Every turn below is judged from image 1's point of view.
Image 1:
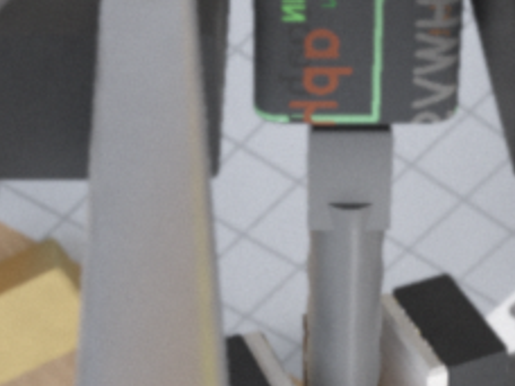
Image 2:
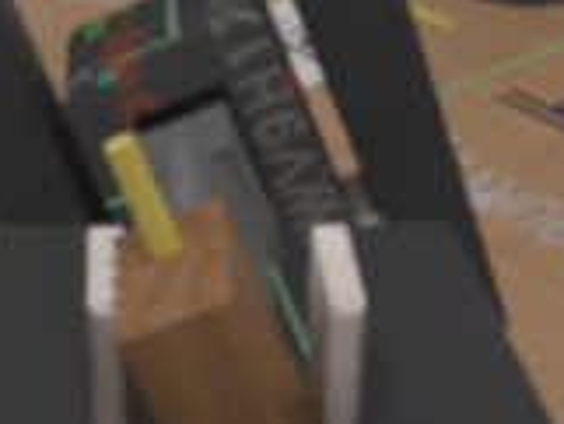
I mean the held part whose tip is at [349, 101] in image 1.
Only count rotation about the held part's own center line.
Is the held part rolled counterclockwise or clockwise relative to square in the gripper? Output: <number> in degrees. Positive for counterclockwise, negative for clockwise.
-23
